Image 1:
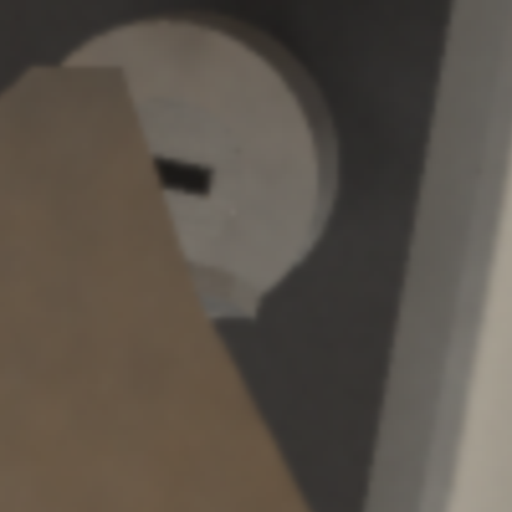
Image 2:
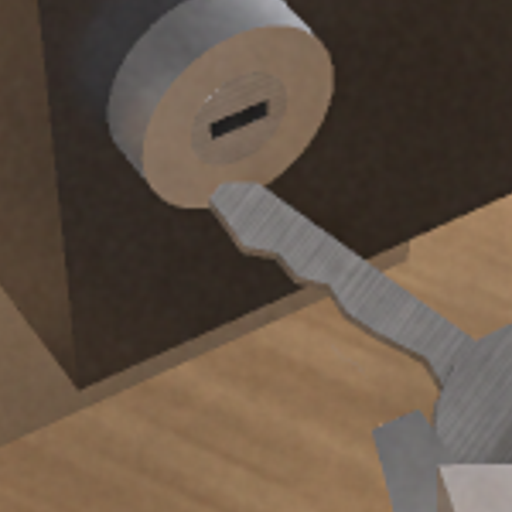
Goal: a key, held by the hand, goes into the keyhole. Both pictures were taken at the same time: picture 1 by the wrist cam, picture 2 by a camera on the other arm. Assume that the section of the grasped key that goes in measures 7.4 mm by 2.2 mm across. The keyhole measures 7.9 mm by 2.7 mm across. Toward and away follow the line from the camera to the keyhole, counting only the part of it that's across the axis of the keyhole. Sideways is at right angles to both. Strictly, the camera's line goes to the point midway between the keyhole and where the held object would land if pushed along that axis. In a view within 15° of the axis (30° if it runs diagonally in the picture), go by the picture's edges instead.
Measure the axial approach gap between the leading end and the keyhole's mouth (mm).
14.3 mm

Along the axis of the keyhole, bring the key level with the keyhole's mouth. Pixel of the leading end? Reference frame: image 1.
(288, 266)

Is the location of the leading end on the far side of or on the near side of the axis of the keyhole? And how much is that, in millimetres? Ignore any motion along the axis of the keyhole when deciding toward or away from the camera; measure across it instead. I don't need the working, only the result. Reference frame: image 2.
Near side, 10.5 mm

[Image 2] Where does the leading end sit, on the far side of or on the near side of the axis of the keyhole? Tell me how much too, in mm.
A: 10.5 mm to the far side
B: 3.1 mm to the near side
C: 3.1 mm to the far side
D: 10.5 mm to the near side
D

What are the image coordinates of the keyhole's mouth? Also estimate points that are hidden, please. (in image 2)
(239, 119)

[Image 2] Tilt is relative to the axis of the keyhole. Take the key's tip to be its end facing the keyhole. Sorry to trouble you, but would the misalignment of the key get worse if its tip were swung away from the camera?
No

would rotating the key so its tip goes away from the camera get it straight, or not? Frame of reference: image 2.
yes

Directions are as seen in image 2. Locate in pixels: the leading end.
(214, 194)

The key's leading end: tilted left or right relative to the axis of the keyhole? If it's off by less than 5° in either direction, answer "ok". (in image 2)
Left

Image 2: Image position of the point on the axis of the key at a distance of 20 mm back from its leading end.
(359, 299)

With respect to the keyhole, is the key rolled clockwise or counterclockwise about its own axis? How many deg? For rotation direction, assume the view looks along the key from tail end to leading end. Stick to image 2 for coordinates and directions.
Counterclockwise, 10°

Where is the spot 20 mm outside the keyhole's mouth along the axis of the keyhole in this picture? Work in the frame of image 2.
(329, 222)

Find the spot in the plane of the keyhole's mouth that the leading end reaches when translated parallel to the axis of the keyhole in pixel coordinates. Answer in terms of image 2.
(150, 119)

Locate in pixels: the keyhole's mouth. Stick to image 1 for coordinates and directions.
(167, 174)

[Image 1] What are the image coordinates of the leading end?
(246, 304)

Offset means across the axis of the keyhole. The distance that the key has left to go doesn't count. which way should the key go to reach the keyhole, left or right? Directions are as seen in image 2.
right

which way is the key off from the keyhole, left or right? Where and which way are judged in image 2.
left

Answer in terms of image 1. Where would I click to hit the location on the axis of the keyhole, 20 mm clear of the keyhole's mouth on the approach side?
(94, 218)

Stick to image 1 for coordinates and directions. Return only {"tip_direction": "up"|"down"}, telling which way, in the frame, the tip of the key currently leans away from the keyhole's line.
{"tip_direction": "down"}

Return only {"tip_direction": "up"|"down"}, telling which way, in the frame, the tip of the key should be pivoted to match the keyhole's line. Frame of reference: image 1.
{"tip_direction": "up"}

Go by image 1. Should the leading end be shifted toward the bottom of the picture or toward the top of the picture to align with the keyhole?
Up

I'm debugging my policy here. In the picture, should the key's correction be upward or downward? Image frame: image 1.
Upward
